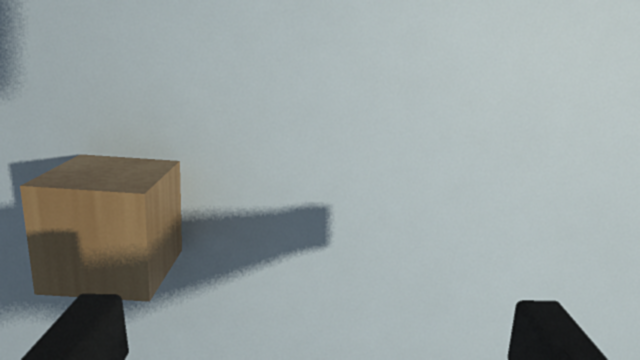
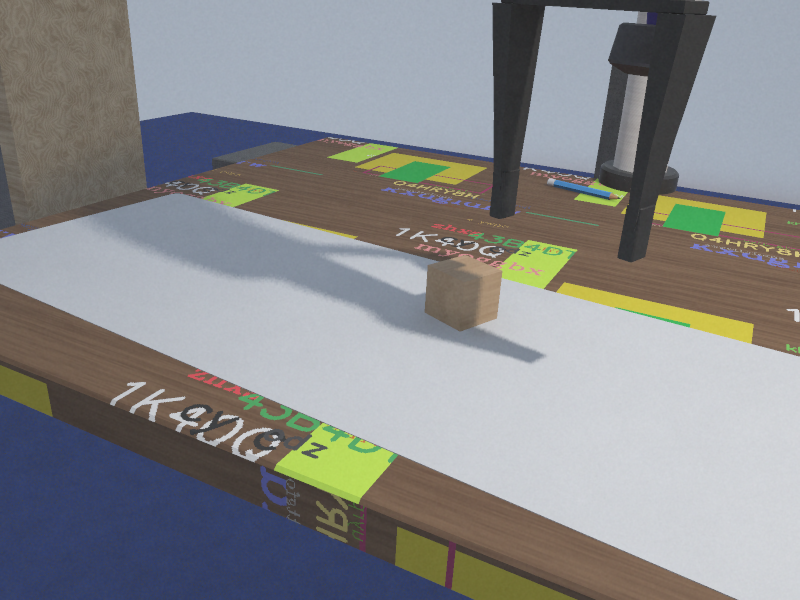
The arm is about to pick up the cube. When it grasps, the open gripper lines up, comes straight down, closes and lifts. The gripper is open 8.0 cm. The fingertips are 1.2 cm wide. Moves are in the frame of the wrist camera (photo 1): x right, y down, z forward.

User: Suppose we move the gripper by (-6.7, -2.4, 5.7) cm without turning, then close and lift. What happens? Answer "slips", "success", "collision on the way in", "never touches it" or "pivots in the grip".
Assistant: success

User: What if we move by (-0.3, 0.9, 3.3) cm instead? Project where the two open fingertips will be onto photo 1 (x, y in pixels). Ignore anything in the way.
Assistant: (163, 322) and (450, 326)

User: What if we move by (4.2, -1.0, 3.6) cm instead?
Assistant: (324, 251) and (606, 255)

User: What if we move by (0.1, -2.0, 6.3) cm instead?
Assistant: (206, 209) and (440, 212)

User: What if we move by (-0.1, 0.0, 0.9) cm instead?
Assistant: (136, 311) and (489, 316)

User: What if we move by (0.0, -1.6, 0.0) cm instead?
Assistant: (126, 248) and (510, 254)

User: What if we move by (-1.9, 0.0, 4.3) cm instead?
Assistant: (122, 280) and (390, 284)
